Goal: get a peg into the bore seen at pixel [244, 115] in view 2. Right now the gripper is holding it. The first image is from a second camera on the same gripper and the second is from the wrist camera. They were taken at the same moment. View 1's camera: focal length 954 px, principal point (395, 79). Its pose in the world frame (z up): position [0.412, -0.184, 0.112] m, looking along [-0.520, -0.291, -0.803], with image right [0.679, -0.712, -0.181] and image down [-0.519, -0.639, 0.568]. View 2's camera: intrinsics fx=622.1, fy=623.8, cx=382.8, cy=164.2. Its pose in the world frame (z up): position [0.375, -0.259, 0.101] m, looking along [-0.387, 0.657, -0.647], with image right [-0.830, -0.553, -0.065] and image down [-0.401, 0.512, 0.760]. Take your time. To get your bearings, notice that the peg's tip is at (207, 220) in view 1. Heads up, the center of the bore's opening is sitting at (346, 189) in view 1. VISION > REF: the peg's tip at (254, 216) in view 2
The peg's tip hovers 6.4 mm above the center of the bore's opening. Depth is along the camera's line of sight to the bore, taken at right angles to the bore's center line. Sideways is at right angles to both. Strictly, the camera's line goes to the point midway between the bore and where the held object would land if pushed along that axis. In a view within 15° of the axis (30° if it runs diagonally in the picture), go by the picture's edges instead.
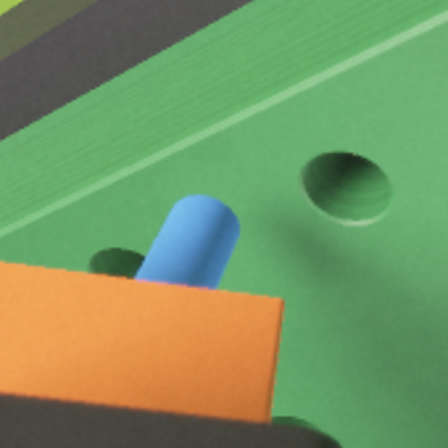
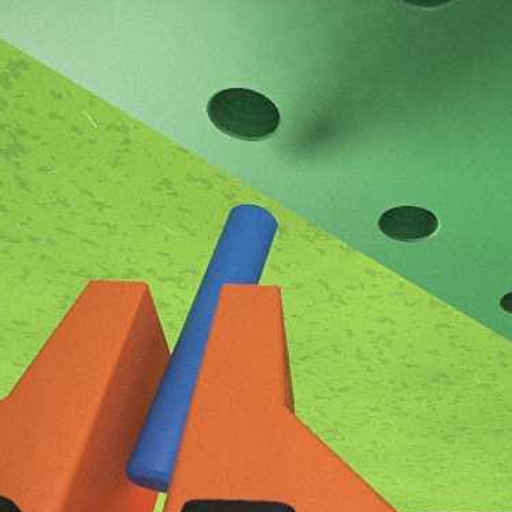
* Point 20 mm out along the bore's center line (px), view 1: (278, 391)
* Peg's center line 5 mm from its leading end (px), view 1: (186, 263)
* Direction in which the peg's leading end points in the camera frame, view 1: [0.13, -0.50, 0.86]
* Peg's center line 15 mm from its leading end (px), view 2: (209, 339)
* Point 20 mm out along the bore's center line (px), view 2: (196, 279)
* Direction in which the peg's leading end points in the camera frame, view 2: [0.16, -0.73, 0.66]
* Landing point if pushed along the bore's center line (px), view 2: (265, 173)
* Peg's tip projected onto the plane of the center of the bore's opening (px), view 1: (233, 167)
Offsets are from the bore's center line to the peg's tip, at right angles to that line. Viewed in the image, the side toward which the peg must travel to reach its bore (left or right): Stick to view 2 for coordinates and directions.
Left
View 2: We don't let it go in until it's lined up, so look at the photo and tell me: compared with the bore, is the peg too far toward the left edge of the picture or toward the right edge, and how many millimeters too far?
Toward the right edge, 4 mm
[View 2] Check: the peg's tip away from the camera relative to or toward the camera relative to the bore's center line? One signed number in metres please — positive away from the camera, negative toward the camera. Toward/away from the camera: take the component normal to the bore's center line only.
0.009
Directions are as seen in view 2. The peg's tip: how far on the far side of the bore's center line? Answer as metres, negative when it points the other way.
0.009
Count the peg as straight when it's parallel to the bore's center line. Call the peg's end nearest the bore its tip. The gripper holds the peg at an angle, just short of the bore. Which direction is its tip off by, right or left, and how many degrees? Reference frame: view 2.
Right, 5.6 degrees
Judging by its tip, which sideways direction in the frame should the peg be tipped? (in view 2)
Left
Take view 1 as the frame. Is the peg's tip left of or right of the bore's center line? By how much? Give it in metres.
Left, 0.009 m
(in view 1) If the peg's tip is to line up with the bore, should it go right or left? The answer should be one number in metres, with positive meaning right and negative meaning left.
0.009
